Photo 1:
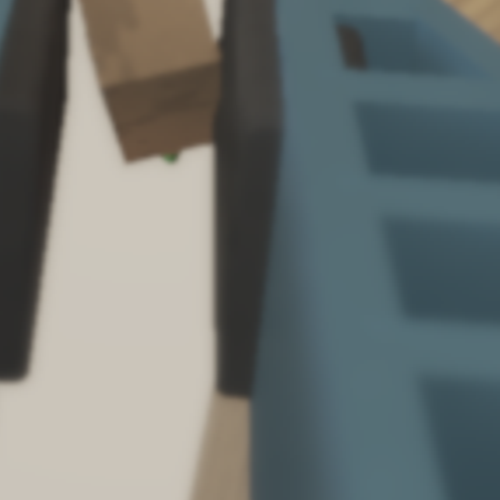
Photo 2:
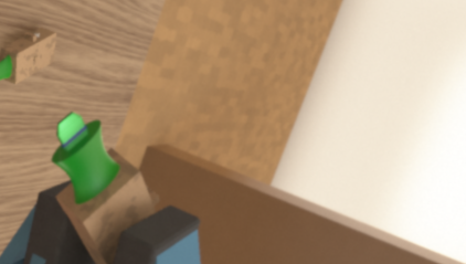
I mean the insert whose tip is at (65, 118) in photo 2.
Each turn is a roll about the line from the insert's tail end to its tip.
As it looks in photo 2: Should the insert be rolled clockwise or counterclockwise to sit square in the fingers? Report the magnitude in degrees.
17 degrees counterclockwise

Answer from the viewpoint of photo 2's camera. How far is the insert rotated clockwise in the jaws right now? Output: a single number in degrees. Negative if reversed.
17

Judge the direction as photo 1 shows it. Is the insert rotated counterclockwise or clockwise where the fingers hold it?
counterclockwise

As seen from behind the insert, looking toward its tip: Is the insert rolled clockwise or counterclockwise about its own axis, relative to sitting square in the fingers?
counterclockwise
